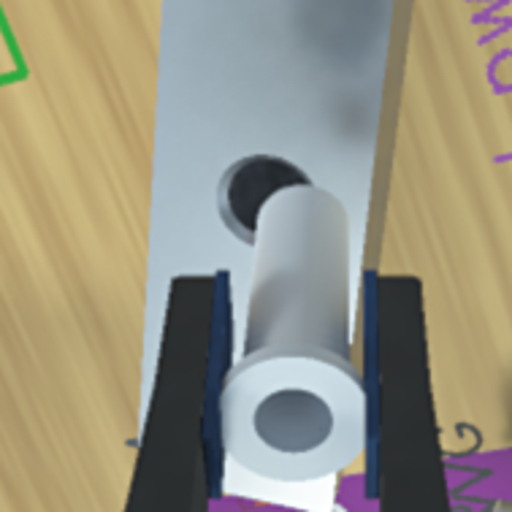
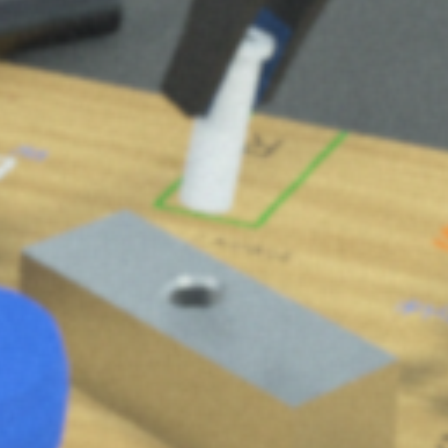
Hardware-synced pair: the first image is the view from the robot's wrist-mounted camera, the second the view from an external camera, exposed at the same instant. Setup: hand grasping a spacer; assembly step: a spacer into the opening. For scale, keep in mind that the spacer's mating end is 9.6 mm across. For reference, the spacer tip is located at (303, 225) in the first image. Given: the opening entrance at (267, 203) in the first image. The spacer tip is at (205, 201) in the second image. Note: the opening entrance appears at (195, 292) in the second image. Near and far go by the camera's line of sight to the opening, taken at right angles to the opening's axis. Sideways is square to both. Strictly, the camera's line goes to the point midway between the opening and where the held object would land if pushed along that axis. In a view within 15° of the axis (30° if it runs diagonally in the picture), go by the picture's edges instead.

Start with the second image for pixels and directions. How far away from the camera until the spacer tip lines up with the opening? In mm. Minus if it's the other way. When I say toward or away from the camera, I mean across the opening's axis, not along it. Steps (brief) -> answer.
The second image: tip at (205, 201), opening at (195, 292)
The first image: tip at (303, 225), opening at (267, 203)
Let g be the gap along the axis, d the offset away from the second image's camera, and s the offset to the right in the second image
s ≈ 1.4 mm
In the second image it looks 16.5 mm out along the axis: 0.88 g + 0.47 d = 16.5
In the first image it looks 0.3 mm out along the axis: 0.49 g - 0.81 d + 0.31 s = 0.3
Solving: g = 14.1 mm, d = 8.7 mm
Final answer: -8.7
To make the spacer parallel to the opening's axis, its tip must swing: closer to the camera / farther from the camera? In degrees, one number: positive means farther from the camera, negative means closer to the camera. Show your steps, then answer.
If it were straight, the spacer would be seen about 64° from end-on
It's seen about 70° from end-on
Its rear end leans 70 - 64 = 6° farther from the camera, so its tip points closer to the camera
Final answer: 6
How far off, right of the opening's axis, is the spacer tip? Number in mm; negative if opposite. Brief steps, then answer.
Tip at (205, 201), opening at (195, 292)
Gap along the axis ≈ 14.0 mm
Pushed straight in, it lands at (203, 270)
Its miss has a component of 7.4 px right
Scale that way ≈ 5.43 px/mm
Offset = 7.4 / 5.43 = 1.4 mm
Final answer: 1.4
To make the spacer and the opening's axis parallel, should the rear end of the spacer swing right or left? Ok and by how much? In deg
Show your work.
Tip at (205, 201)
20 mm back along its center line: (225, 99)
If it were straight, that would be at (208, 102)
The difference has a component of 17.7 px right
At about 5.47 px/mm, that's 17.7 / 5.47 = 3.2 mm
Its rear end leans asin(3.2 / 20) = 9° that way, so its tip points left
Final answer: 9° left
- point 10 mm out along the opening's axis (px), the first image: (246, 243)
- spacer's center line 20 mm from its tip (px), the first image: (297, 336)
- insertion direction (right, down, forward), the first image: [0.18, -0.37, 0.91]
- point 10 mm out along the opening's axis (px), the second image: (196, 243)
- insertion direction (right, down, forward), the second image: [-0.06, 0.95, 0.29]
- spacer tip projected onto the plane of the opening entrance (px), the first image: (329, 169)
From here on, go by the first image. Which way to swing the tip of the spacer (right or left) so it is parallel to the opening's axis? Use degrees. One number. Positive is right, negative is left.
11
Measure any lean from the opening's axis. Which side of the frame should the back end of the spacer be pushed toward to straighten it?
Left
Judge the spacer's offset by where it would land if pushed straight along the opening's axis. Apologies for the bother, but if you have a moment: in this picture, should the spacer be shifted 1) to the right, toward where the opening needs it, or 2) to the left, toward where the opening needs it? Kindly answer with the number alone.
2
